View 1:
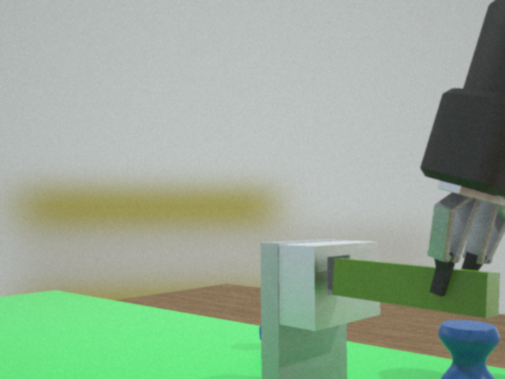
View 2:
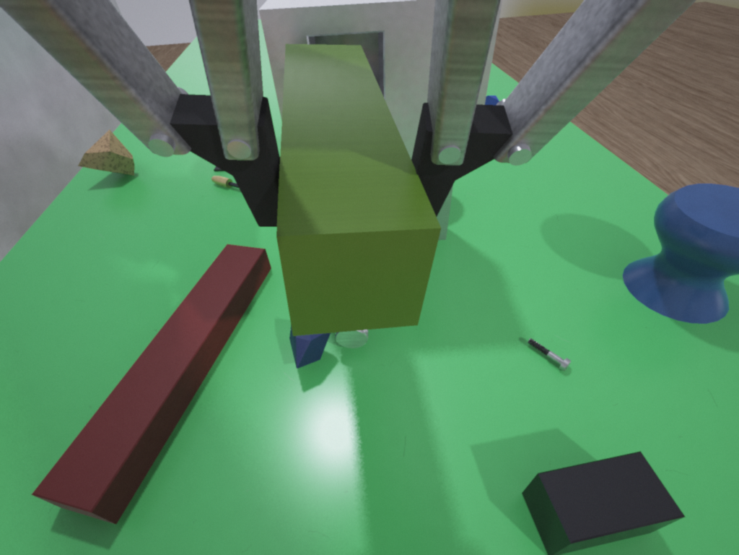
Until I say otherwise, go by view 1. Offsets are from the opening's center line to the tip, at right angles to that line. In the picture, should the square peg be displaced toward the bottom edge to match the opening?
No
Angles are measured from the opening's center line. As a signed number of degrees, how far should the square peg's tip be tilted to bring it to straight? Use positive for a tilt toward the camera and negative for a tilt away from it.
-5°
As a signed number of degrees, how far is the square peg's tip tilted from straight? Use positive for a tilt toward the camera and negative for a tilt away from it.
+5°
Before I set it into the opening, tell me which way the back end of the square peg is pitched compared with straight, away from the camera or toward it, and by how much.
Away from the camera by 5°
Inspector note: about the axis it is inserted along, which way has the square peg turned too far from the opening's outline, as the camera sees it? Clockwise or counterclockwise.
clockwise
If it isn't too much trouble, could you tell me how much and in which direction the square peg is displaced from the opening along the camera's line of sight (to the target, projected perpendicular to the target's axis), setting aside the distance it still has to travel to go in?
10.8 mm toward the camera
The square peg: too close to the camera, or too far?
Too close
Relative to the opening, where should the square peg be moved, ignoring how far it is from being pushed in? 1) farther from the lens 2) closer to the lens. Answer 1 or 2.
1
